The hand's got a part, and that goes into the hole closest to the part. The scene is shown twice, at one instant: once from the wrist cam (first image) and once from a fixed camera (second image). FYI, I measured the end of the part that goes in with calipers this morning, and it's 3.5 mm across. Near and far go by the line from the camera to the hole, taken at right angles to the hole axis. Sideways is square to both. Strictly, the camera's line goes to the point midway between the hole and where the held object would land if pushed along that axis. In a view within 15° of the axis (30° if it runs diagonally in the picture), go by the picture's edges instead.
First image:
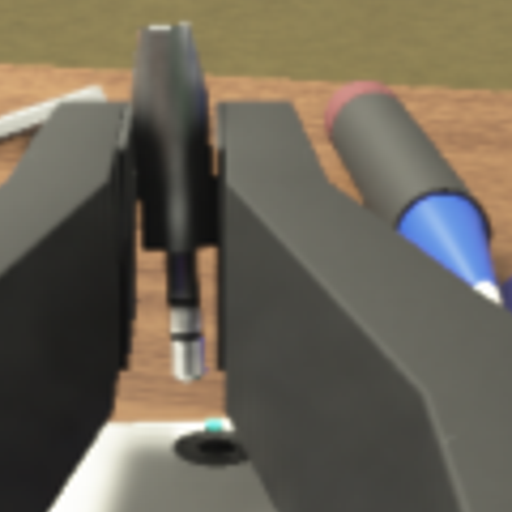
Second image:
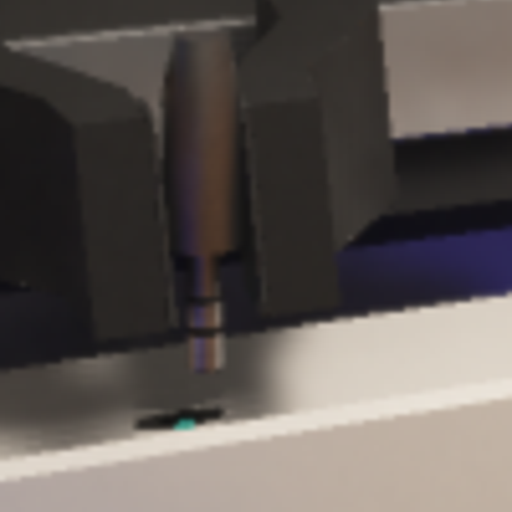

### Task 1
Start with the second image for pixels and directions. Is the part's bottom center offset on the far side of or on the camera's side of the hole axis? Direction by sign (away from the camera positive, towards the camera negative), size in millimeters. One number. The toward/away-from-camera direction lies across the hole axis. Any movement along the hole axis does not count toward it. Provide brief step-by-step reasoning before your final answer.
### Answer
The second image: bottom at (204, 370), hole at (178, 419)
The first image: bottom at (189, 377), hole at (217, 446)
Let g be the gap along the axis, d the offset away from the second image's camera, and s the offset to the right in the second image
s ≈ 3.1 mm
In the second image it looks 4.8 mm out along the axis: 0.98 g + 0.2 d = 4.8
In the first image it looks 7.1 mm out along the axis: 0.91 g - 0.42 d + 0.02 s = 7.1
Solving: g = 5.8 mm, d = -4.3 mm
Answer: -4.3
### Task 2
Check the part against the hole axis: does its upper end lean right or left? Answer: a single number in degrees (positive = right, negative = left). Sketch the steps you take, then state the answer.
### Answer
Bottom at (204, 370)
30 mm back along its center line: (201, 95)
If it were straight, that would be at (176, 88)
The difference has a component of 24.1 px right
At about 10.23 px/mm, that's 24.1 / 10.23 = 2.4 mm
Its upper end leans asin(2.4 / 30) = 5° that way, so its bottom points left
Answer: 5
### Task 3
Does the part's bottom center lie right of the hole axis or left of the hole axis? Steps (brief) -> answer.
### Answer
Bottom at (204, 370), hole at (178, 419)
Gap along the axis ≈ 5.8 mm
Pushed straight in, it lands at (210, 423)
Its miss has a component of 31.1 px right
Scale that way ≈ 10.08 px/mm
Offset = 31.1 / 10.08 = 3.1 mm
Answer: Right
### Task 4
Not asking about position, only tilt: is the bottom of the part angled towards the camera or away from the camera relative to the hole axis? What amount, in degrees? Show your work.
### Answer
If it were straight, the part would be seen about 79° from end-on
It's seen about 71° from end-on
Its upper end leans 79 - 71 = 8° towards the camera, so its bottom points away from the camera
Answer: Away, 8 degrees
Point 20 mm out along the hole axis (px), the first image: (217, 262)
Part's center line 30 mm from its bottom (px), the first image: (168, 91)
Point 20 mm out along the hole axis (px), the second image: (159, 234)
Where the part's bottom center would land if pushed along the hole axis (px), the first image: (190, 428)
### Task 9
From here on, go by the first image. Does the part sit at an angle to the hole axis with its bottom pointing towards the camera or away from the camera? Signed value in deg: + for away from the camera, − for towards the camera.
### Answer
-9
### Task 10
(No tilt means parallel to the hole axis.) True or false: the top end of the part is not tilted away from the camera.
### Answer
False
